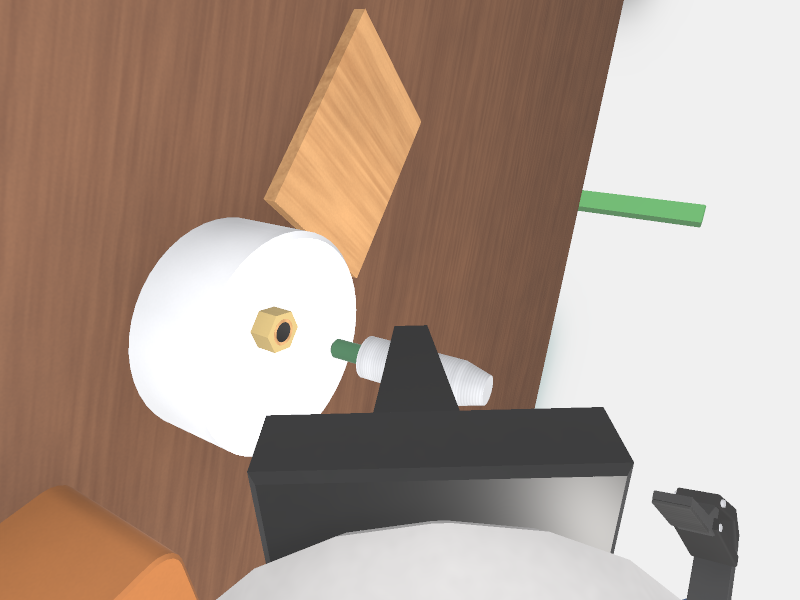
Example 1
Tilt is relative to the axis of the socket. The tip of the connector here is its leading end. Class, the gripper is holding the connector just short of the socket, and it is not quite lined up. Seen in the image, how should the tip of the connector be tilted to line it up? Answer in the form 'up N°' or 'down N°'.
up 2°
